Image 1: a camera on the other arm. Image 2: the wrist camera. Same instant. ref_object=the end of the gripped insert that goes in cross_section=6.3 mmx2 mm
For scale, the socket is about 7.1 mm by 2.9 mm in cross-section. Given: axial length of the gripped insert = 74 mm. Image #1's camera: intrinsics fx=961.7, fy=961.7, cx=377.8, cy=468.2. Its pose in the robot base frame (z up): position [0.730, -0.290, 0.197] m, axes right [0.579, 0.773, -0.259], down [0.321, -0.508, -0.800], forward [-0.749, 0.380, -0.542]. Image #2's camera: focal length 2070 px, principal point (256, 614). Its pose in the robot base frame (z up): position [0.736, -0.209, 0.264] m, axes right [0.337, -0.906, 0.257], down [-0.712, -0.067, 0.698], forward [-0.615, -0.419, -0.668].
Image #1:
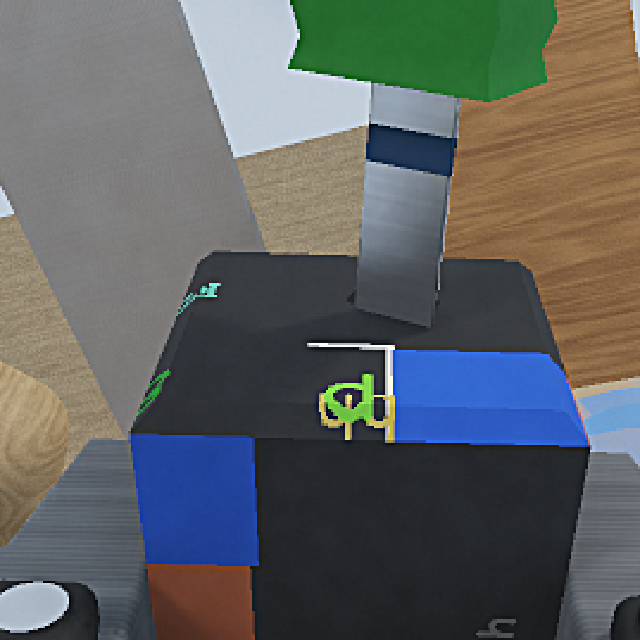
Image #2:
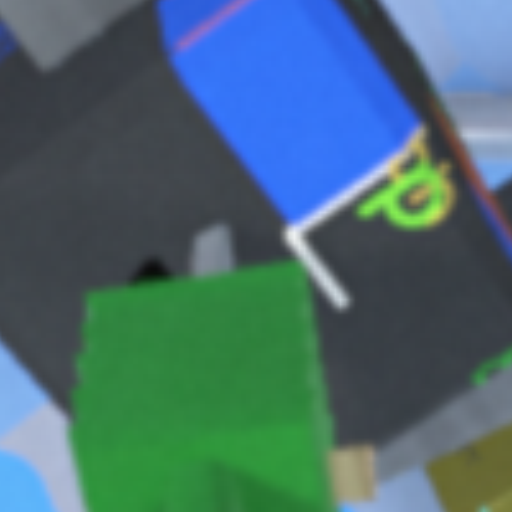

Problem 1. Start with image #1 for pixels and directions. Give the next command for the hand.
Tilt the gripped insert's tail end 3.0° left and 3.6° closer to the camera, pivoting on its tip. Twist it 26.2° counterclockwise, as seen from its tail end. Move the gripped insert 3.6 mm farther from the camera. Then slide it straight in.
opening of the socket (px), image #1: (393, 296)
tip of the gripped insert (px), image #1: (397, 313)
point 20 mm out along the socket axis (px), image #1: (405, 9)
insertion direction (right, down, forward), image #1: [-0.03, 0.83, 0.56]
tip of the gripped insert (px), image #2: (217, 275)
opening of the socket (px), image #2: (171, 310)
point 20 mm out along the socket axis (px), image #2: (193, 469)
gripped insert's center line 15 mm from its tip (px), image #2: (216, 385)
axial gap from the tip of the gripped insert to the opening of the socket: 0.3 mm
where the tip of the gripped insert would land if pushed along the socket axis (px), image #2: (217, 273)
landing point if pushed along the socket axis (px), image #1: (397, 317)
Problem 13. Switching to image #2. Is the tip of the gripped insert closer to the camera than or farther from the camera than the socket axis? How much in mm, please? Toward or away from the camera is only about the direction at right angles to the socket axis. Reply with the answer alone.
1.9 mm closer
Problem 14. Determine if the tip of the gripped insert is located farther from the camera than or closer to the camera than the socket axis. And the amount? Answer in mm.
1.9 mm closer
